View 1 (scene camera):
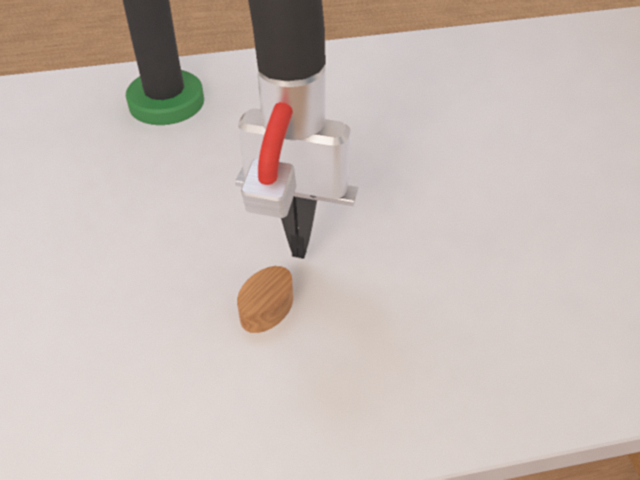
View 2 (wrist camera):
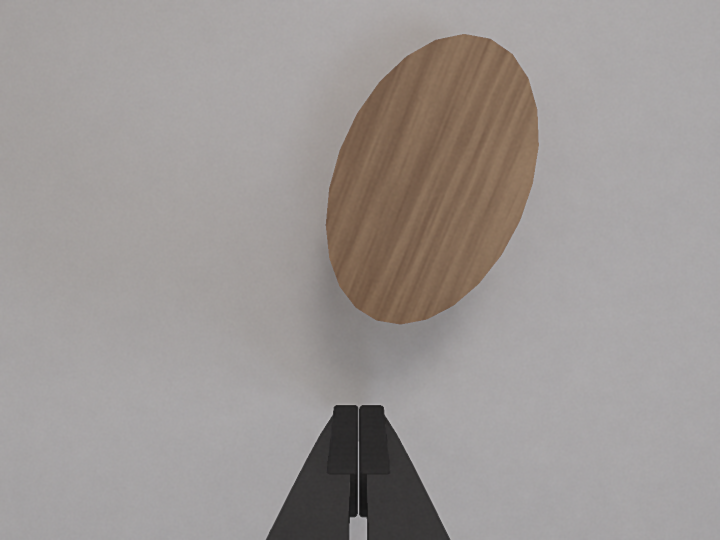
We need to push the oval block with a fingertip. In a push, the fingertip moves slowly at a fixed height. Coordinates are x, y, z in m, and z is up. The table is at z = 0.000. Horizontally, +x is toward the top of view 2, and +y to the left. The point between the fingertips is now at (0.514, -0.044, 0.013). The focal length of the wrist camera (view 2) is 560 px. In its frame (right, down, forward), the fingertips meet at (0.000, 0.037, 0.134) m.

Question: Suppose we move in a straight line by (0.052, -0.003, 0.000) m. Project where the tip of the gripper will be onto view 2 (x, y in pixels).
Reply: (374, 203)

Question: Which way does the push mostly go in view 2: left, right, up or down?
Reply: up

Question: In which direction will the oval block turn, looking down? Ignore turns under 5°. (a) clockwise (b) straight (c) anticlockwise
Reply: a

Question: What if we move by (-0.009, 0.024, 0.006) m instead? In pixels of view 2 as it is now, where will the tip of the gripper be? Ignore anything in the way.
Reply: (253, 471)

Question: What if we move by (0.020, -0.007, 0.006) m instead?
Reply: (390, 350)
